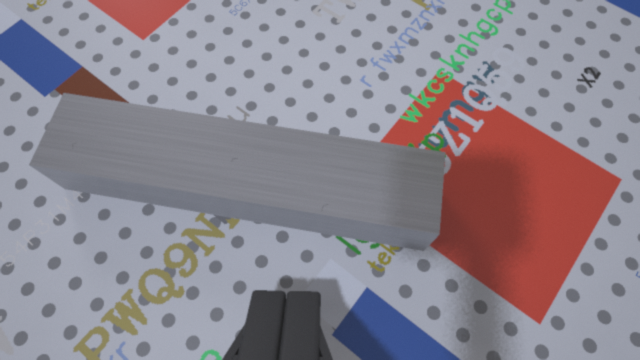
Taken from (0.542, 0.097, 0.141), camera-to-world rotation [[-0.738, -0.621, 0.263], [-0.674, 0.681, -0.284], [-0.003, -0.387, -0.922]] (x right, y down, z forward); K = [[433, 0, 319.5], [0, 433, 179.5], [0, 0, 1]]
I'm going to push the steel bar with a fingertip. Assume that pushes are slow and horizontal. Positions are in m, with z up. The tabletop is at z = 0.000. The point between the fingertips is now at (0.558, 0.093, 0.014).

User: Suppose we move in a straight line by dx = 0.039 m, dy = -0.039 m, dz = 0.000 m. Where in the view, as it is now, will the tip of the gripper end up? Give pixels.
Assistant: (284, 136)

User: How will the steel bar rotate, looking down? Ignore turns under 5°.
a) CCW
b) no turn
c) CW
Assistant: a

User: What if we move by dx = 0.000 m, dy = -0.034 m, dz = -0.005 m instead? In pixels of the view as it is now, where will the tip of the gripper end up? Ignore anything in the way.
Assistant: (362, 227)

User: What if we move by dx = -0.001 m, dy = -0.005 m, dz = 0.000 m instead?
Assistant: (301, 296)
